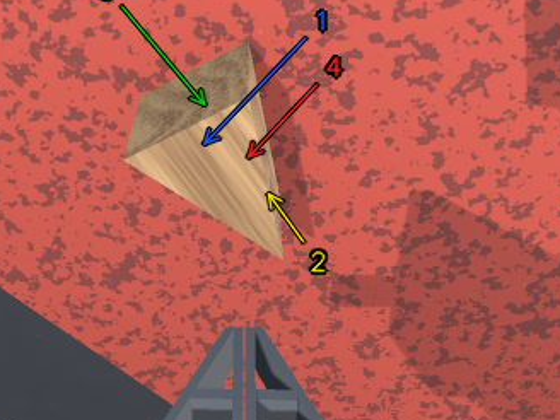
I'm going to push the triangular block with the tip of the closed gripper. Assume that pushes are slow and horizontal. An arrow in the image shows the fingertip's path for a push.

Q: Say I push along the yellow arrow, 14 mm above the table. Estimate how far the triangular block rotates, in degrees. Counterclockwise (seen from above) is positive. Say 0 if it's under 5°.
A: 0
